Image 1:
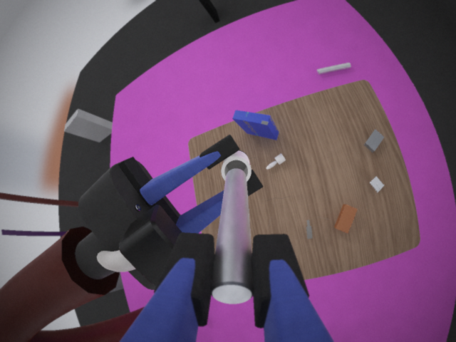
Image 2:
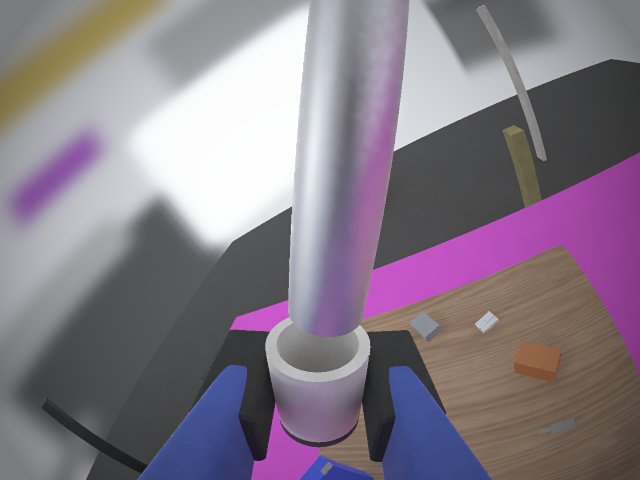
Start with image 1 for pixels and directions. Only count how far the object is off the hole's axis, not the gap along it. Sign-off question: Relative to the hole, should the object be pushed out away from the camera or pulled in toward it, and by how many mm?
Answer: In toward the camera, 2 mm

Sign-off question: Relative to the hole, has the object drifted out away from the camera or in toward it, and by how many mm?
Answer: Out away from the camera, 2 mm

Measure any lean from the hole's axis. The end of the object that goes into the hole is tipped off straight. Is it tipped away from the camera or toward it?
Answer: toward

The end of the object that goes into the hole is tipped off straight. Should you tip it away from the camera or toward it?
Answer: away

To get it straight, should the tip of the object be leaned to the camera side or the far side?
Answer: Lean it 6° to the far side.
